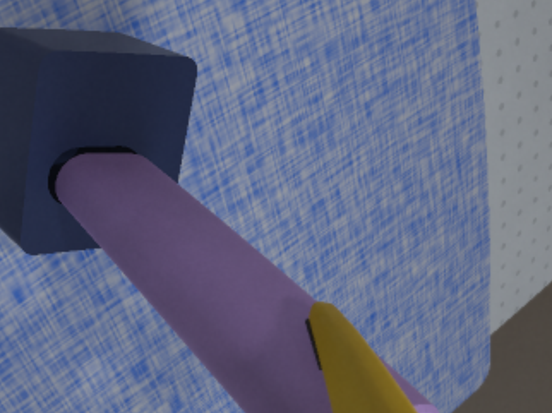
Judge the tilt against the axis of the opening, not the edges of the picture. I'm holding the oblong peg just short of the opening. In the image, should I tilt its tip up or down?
Down

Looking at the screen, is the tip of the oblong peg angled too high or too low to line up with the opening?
Too high

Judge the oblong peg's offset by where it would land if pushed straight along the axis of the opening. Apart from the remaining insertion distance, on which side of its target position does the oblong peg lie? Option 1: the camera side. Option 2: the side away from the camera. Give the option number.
2

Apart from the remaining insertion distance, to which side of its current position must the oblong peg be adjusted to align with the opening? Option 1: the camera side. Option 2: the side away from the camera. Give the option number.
1

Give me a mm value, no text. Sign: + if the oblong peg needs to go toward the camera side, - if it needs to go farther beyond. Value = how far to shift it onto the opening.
1.0

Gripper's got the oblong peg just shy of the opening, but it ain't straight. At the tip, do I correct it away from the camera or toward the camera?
Toward

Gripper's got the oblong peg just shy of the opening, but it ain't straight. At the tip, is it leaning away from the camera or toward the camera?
Away

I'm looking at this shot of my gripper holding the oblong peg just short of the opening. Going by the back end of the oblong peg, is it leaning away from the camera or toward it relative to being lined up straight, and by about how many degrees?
Toward the camera, 5°
